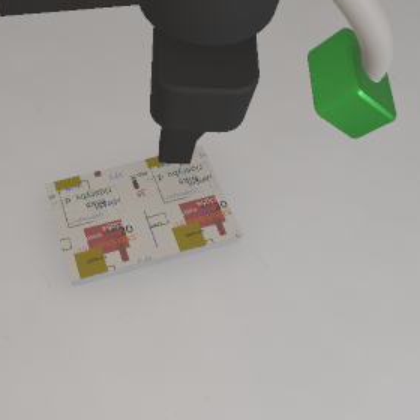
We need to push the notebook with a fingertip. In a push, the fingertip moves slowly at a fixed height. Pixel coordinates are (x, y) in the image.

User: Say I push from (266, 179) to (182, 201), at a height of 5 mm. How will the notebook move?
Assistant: It slides along with almost no turn.
